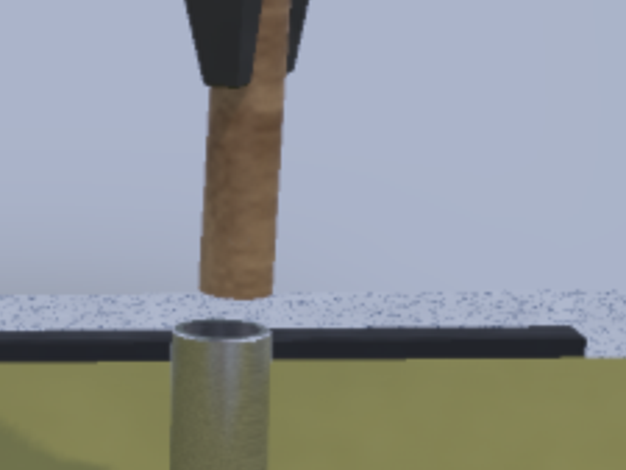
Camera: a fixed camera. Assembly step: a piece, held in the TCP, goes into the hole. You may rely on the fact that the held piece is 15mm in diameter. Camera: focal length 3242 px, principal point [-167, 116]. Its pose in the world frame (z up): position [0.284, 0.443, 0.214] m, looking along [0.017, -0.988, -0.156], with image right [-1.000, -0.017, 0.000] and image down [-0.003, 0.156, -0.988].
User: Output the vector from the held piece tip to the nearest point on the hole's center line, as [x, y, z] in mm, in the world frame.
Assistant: [3.2, 5.4, 0.0]

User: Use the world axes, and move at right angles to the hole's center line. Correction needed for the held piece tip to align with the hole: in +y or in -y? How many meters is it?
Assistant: Can't tell exactly from this view: probably between 0.002 m +y and 0.012 m +y. I'd look again from closer, or from another side.

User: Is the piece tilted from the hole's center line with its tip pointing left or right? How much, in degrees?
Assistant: 2° left

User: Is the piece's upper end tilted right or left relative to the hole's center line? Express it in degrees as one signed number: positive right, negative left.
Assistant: 2

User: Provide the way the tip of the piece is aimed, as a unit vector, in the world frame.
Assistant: [0.03, -0.04, -1.00]

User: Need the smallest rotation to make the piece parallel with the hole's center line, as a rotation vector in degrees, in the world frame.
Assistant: [3, 2, 0]

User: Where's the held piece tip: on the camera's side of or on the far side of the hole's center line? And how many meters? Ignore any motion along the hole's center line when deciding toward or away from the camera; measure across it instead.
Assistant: Hard to tell from this view: somewhere between 0.003 m to the far side and 0.014 m to the far side. I'd look again from closer, or from another side.

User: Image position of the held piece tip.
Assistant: [235, 290]

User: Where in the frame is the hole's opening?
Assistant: [221, 329]

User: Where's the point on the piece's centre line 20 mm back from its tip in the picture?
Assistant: [241, 193]

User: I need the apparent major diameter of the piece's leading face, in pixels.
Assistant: 74

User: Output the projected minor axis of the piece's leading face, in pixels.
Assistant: 18

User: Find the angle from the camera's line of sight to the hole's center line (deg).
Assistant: 77

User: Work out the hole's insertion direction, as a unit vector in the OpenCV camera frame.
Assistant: [0.00, 0.99, 0.16]

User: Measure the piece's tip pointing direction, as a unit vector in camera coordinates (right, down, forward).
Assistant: [-0.03, 0.98, 0.20]

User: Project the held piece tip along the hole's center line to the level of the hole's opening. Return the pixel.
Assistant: [234, 323]
